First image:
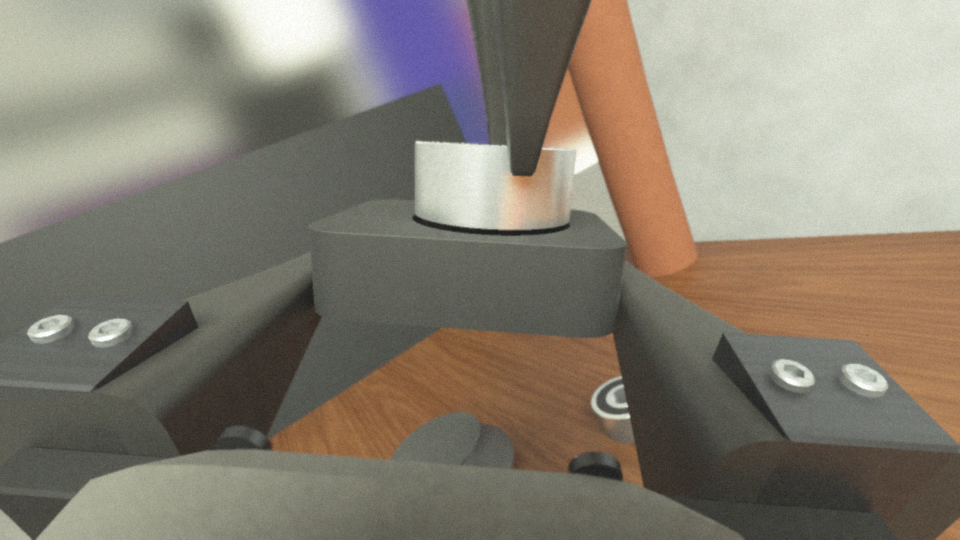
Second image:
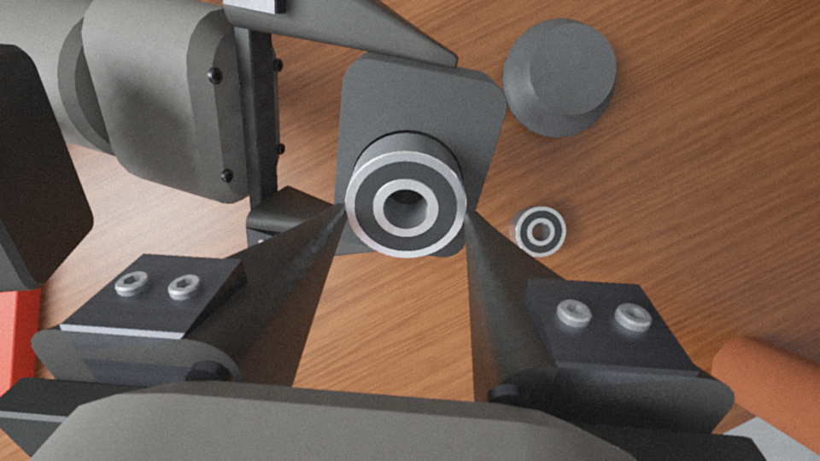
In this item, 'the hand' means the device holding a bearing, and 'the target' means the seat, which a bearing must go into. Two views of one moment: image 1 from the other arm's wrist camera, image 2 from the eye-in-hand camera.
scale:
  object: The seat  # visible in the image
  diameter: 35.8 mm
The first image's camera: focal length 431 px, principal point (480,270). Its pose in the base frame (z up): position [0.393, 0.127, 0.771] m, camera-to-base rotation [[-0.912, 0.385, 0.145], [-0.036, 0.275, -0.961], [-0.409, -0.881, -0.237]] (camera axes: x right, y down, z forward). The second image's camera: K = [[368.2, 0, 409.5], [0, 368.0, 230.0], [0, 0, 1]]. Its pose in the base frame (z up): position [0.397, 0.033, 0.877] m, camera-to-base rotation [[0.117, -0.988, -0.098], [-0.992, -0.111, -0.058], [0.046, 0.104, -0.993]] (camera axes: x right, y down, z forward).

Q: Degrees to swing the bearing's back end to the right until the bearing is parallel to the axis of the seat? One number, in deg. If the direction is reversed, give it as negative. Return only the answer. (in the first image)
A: 0

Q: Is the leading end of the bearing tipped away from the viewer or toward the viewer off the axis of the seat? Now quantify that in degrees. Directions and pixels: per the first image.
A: 0°
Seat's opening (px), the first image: (490,219)
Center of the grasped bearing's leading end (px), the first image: (492,214)
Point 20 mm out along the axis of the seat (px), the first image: (495,127)
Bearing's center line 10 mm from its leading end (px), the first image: (494,169)
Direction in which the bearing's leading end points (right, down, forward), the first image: [-0.05, 0.96, 0.28]
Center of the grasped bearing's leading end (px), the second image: (407,186)
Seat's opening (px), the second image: (407,184)
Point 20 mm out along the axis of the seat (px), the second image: (405,215)
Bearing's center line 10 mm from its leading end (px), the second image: (406,201)
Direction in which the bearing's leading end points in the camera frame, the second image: [0.02, -0.54, 0.84]
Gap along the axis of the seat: 1.1 mm
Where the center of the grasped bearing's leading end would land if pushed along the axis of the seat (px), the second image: (407,185)
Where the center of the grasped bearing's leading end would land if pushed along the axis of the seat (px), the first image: (491,219)
